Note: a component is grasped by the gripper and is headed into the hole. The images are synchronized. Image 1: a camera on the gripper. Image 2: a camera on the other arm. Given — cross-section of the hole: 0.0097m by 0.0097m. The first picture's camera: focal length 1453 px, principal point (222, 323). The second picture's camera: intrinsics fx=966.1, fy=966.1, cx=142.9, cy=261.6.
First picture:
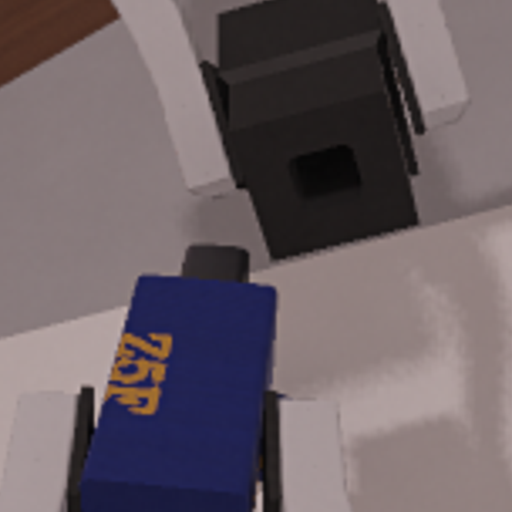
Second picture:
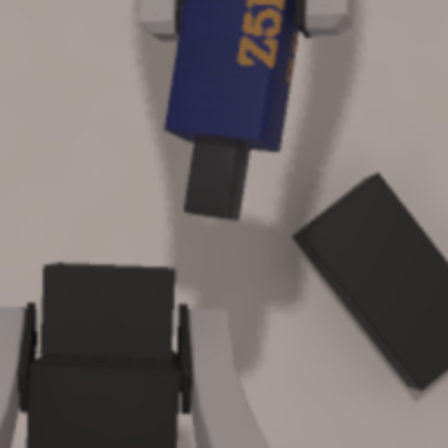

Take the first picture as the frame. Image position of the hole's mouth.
(326, 179)

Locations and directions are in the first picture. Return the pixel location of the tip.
(217, 270)

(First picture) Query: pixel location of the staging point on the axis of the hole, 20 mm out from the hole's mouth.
(334, 251)

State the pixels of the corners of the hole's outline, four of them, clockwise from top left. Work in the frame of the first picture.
(285, 159), (350, 142), (366, 198), (302, 215)

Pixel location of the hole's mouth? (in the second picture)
(113, 266)

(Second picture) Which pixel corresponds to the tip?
(211, 216)

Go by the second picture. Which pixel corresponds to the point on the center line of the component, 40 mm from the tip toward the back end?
(244, 3)

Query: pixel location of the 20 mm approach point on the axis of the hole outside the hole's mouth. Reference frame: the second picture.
(117, 156)

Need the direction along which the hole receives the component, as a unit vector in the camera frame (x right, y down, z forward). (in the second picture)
[-0.04, 1.00, 0.02]

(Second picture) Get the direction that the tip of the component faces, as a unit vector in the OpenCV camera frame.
[-0.15, 0.99, 0.02]

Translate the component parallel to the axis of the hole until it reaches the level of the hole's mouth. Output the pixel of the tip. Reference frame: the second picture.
(209, 269)

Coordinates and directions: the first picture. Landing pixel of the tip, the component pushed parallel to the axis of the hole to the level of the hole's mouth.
(218, 235)

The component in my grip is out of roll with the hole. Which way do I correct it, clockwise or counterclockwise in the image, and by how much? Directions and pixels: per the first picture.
Counterclockwise, by 18.3°.

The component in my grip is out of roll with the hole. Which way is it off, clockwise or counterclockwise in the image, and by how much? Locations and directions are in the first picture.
Clockwise, by 18.3°.

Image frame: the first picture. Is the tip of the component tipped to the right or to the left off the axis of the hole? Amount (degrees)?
right, 6.3 degrees

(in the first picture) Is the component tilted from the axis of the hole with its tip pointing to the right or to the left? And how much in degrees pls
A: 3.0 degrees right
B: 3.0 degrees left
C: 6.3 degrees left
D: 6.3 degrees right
D

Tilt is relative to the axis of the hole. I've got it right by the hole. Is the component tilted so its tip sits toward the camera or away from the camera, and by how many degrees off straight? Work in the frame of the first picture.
Tip toward the camera, 1.6°

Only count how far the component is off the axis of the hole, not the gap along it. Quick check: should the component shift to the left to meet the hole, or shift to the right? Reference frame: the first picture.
It should shift to the right.

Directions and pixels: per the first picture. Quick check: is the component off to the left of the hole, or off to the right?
It's off to the left.

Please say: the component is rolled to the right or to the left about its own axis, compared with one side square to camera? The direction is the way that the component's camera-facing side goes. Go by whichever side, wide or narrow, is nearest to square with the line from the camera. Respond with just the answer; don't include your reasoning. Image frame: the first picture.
left

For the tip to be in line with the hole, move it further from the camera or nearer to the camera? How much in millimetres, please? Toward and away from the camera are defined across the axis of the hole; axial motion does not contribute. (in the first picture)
nearer, 8.5 mm

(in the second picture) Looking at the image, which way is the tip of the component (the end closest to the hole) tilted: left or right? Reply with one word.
left

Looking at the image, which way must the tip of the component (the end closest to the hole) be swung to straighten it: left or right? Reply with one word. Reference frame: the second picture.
right
